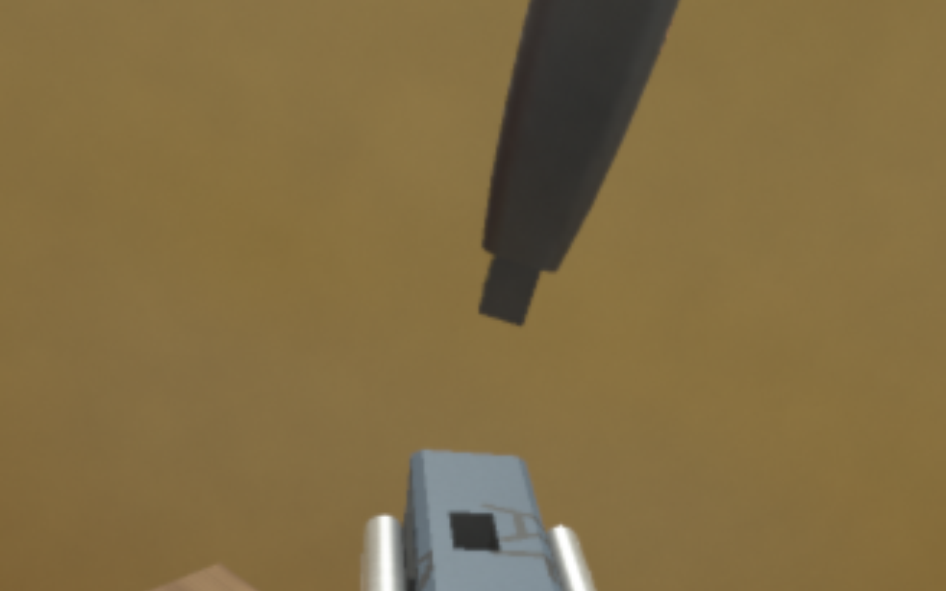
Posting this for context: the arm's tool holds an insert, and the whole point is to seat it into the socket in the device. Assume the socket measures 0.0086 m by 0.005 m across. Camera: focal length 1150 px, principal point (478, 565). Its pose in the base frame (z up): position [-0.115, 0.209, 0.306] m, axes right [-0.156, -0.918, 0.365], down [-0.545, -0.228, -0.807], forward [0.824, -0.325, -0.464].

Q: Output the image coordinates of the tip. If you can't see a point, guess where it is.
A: (501, 307)
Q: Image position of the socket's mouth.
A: (473, 530)
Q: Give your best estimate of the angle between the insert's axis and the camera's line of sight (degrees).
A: 72 degrees
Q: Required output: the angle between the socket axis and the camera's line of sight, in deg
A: 62 degrees
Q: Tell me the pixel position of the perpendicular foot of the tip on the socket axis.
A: (501, 311)
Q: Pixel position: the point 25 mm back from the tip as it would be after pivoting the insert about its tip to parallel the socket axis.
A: (537, 27)
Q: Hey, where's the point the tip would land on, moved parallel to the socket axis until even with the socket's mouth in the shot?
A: (474, 524)
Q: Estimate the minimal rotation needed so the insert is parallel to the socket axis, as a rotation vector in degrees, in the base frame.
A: [-10, 4, 0]
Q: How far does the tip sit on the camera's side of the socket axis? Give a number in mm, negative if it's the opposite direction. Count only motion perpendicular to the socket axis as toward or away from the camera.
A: -1.5
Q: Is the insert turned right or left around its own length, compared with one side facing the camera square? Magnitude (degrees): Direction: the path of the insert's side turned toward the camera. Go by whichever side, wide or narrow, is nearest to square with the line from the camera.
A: right, 3 degrees
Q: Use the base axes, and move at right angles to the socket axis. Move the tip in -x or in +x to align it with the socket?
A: -x
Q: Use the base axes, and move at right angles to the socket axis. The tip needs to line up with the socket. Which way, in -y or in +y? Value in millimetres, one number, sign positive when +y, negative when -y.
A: 0.3
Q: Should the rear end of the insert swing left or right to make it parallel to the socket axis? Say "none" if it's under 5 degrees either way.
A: left
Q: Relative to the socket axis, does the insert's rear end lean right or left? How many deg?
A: right, 10 degrees
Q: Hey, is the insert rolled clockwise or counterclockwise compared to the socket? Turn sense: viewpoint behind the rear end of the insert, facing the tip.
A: clockwise
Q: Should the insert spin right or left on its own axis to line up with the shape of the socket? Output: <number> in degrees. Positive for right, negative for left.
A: 8
